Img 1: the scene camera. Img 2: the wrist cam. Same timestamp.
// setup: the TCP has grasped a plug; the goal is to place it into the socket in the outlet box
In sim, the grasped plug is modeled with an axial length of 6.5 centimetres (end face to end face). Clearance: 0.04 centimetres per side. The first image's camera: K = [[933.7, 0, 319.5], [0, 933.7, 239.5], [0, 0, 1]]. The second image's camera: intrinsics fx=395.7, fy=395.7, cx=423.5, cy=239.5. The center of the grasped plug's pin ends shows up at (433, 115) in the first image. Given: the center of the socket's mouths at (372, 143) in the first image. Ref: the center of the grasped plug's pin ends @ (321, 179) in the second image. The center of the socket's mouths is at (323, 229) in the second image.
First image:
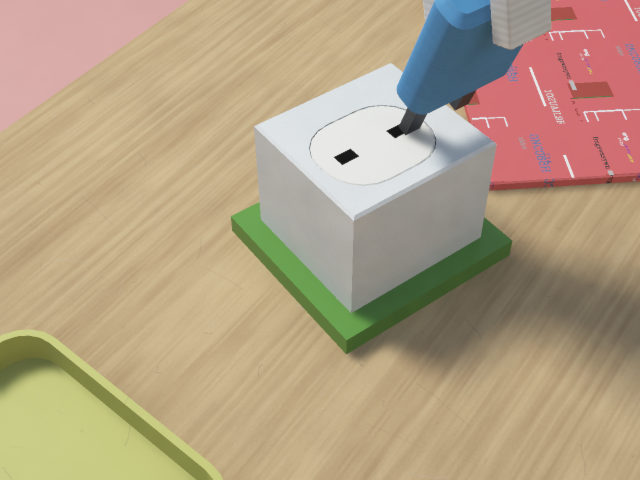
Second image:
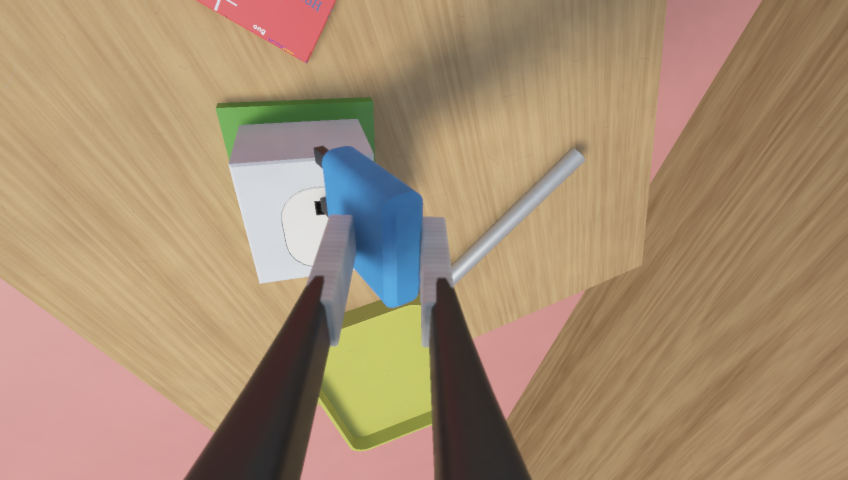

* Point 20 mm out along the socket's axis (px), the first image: (375, 95)
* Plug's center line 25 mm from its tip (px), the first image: (457, 70)
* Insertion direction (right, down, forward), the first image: [0.01, 0.68, 0.73]
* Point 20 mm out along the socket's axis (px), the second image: (327, 255)
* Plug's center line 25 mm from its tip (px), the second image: (349, 204)
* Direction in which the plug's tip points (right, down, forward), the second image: [-0.58, -0.48, 0.66]
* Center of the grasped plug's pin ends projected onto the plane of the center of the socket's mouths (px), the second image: (321, 178)
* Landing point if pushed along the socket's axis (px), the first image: (433, 117)
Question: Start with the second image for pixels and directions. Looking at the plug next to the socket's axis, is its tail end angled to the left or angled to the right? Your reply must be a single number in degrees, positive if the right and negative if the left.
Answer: 19
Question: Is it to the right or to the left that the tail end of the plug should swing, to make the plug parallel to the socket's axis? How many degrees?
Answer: 19° left
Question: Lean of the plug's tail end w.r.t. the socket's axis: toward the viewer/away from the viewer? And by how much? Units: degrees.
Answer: 0°
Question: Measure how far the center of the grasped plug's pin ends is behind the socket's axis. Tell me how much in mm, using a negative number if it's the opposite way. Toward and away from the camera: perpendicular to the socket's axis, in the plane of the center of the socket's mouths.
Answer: -24.7
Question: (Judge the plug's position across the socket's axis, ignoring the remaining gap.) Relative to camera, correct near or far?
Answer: Far
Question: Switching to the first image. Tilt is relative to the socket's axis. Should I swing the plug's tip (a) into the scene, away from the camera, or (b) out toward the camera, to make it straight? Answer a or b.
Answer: b
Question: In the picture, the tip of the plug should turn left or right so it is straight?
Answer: right
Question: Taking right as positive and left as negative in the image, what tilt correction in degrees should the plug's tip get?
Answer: 13°
